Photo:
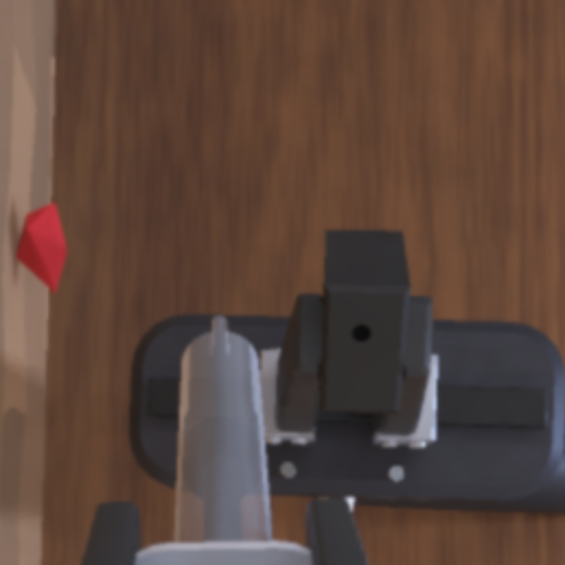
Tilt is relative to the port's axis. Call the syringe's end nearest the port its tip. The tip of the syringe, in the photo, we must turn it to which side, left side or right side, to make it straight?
right

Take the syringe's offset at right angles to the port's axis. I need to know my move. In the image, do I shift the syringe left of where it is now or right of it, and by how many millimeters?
Right of it, 28.8 mm

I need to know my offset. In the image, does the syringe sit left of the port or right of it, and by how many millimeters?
Left of it, 28.8 mm

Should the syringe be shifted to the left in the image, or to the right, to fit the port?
It should be shifted to the right.

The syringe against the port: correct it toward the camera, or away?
away

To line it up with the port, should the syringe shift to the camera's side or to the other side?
the other side

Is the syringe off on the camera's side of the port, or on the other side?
the camera's side
